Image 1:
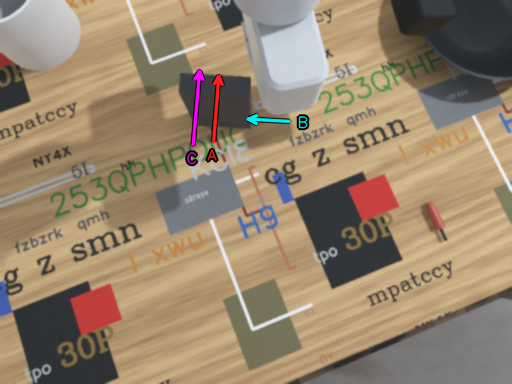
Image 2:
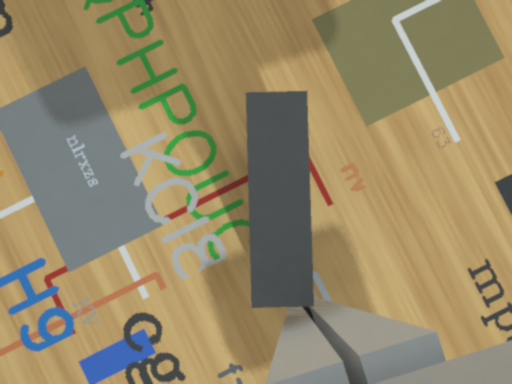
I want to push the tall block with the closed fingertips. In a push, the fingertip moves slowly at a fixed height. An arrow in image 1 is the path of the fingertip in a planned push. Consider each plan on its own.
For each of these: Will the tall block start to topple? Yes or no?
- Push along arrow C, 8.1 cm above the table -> Yes
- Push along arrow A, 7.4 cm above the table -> Yes
